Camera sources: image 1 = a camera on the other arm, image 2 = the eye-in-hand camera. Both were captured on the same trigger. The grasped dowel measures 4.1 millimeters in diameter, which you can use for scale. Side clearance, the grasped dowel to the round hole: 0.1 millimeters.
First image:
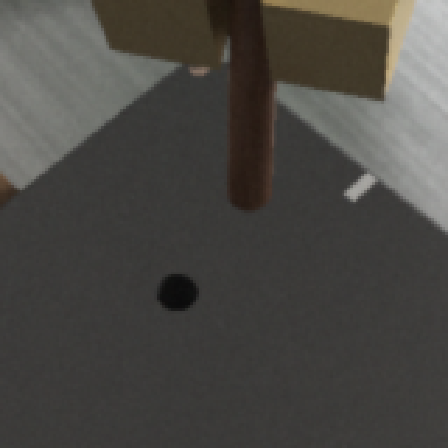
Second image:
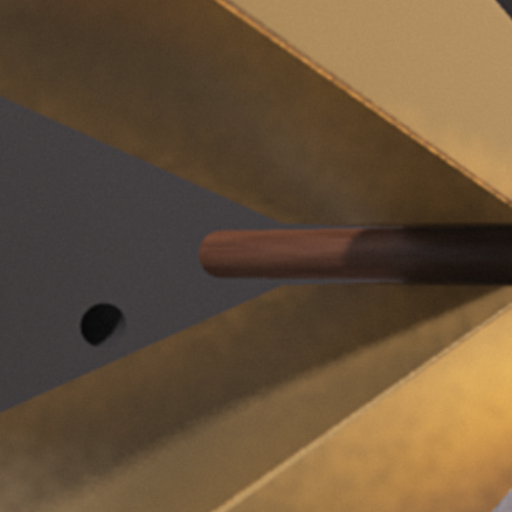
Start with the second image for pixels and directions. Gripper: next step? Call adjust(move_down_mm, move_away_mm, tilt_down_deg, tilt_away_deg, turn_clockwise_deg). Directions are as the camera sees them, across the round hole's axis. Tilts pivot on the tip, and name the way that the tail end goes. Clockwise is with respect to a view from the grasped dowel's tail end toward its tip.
adjust(6.9, 0.2, 0, -4, 0)
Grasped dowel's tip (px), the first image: (248, 191)
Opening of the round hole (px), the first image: (177, 292)
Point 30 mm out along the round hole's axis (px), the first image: (176, 122)
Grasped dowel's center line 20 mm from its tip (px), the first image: (252, 72)
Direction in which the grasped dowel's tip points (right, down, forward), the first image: [0.03, 0.57, 0.82]
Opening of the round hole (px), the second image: (103, 325)
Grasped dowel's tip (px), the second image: (220, 254)
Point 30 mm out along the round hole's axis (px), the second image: (270, 336)
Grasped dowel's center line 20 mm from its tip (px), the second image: (367, 254)
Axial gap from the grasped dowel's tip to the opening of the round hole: 21.6 mm
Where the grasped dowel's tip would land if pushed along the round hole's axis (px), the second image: (105, 254)
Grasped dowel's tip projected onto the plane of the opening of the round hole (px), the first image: (242, 308)
